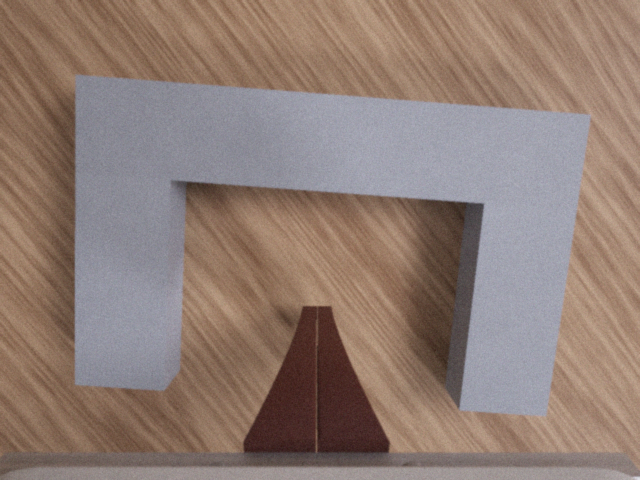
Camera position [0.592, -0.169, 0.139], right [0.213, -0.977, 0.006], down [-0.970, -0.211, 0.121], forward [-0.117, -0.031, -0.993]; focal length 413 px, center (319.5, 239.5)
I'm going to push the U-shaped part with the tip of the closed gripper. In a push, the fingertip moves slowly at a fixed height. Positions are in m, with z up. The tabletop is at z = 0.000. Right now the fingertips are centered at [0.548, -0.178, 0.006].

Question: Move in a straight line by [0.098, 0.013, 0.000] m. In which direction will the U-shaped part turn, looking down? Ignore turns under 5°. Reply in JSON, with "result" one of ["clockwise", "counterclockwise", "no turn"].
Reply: {"result": "no turn"}

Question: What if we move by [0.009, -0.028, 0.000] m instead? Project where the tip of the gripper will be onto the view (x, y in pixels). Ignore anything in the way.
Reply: [404, 317]
